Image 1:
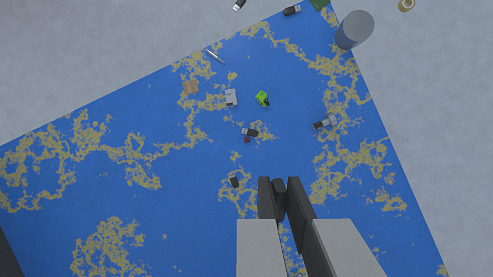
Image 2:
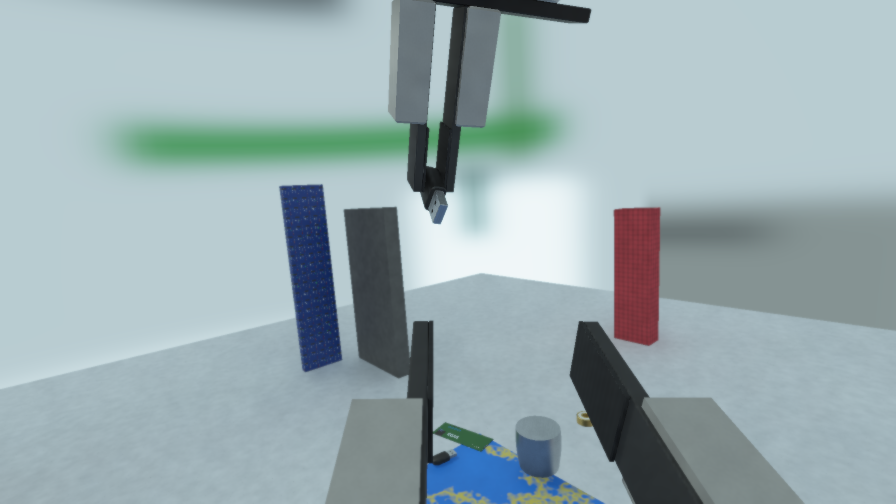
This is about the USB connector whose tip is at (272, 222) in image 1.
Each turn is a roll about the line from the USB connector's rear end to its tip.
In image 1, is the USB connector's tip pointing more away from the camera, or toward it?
Away
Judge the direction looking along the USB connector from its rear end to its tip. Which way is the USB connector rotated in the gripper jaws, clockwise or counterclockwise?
Counterclockwise
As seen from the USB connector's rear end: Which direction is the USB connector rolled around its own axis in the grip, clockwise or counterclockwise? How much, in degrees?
Counterclockwise, 9°
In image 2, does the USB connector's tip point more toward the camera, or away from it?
Toward
